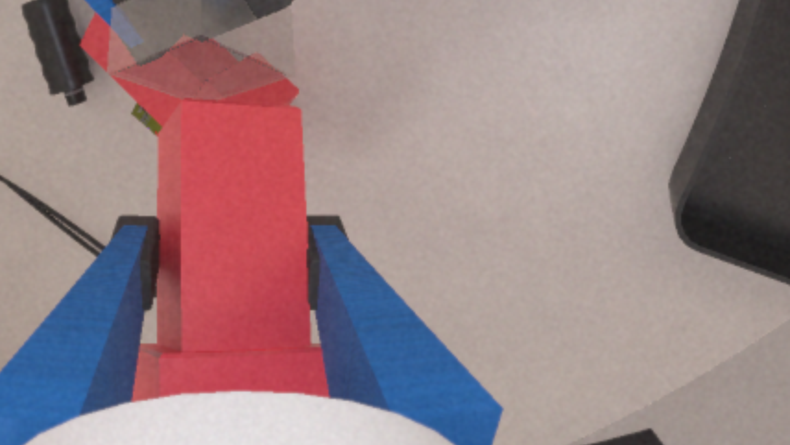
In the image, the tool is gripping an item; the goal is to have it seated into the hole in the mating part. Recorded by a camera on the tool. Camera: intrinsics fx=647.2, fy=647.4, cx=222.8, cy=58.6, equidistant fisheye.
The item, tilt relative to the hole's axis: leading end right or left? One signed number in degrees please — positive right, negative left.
-1
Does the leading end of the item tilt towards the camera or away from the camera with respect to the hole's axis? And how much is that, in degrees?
Towards, 1°
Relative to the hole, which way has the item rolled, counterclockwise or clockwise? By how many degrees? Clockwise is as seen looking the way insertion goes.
Counterclockwise, 31°
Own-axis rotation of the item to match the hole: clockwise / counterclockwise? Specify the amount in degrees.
Clockwise, 31°
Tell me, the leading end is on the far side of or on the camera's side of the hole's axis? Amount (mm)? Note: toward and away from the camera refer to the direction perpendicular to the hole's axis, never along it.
Far side, 5.4 mm
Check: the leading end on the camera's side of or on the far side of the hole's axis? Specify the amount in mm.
Far side, 5.4 mm
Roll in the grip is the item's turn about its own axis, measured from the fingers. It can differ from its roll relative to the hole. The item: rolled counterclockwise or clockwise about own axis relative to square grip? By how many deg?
Clockwise, 16°
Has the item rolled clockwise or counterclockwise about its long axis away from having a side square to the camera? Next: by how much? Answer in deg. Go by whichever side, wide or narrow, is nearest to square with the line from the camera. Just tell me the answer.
Clockwise, 16°
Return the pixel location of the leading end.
x=225, y=118
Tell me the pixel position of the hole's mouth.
x=200, y=74
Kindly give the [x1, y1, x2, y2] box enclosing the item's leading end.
[163, 97, 294, 135]
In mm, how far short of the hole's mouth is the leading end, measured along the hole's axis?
10.4 mm
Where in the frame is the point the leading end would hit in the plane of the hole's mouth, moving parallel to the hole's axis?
x=225, y=82
